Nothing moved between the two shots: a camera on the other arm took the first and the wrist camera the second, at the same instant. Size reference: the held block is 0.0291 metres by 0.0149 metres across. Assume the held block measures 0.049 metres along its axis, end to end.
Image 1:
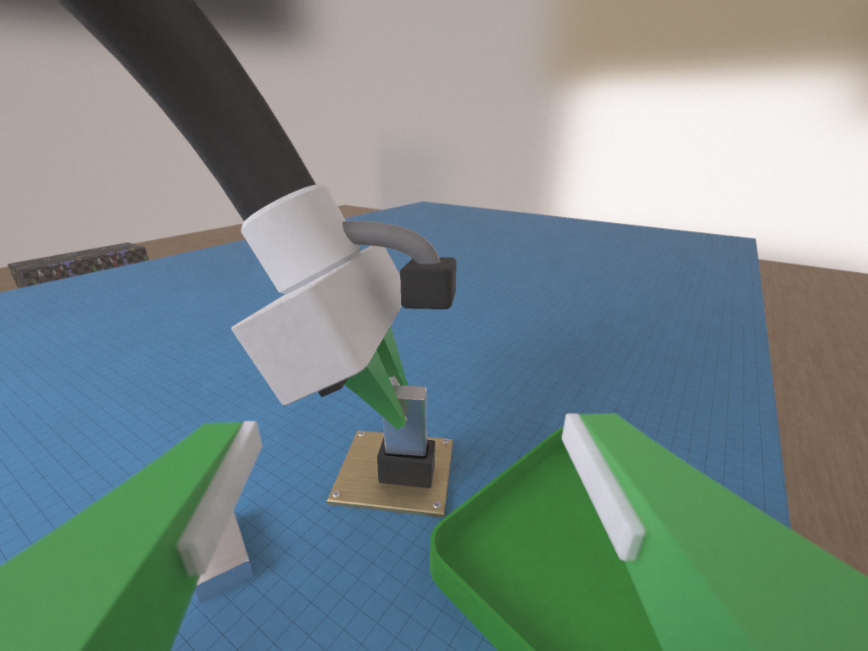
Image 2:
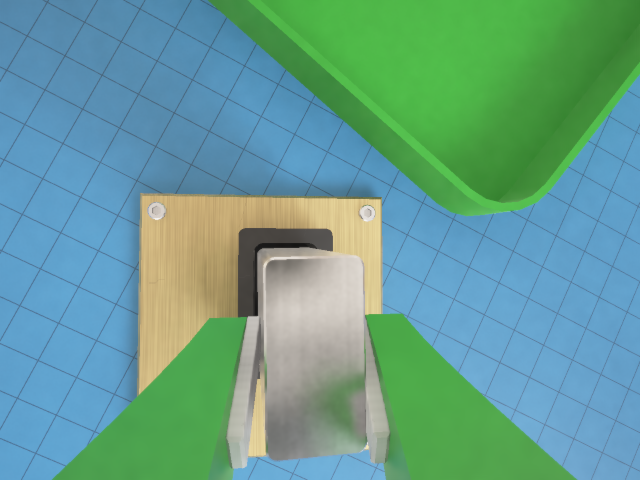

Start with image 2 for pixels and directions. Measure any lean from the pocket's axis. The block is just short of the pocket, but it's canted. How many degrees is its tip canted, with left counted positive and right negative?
+2°
